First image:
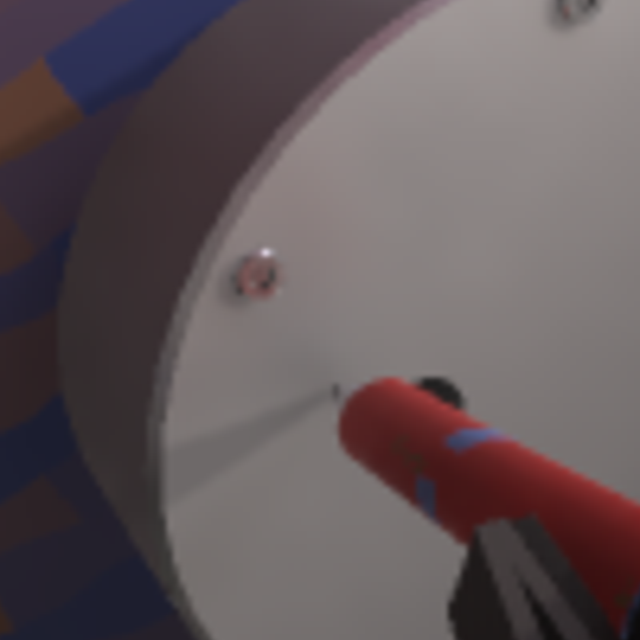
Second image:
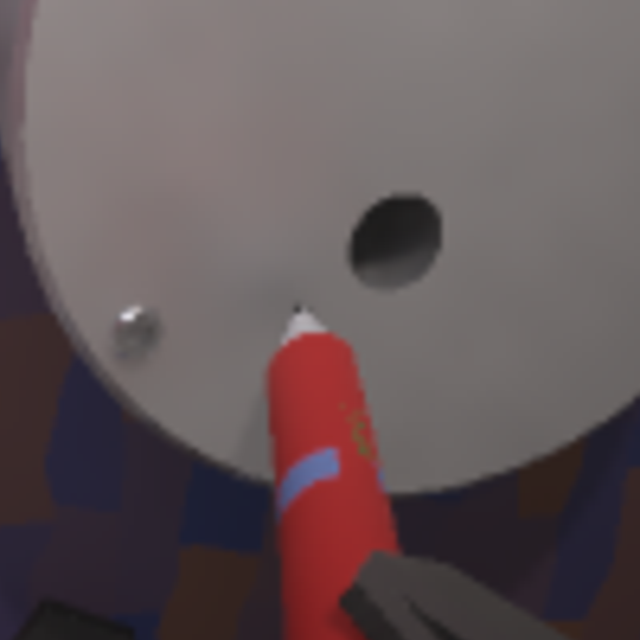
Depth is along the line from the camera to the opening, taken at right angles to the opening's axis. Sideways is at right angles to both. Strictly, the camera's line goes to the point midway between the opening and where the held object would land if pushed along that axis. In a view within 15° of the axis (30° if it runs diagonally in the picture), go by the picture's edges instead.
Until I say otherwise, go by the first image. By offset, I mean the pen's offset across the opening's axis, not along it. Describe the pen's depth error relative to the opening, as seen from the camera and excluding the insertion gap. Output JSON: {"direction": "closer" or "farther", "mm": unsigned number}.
{"direction": "closer", "mm": 14.0}
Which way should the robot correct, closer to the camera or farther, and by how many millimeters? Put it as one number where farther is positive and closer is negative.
+14.0 mm
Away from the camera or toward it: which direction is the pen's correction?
Away from the camera.
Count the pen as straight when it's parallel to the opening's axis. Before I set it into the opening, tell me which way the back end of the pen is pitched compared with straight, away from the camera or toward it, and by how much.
Toward the camera by 10°
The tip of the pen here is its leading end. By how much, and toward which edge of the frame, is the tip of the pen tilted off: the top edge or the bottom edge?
2° toward the bottom edge
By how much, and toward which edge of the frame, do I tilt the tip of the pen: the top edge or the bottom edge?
2° toward the top edge
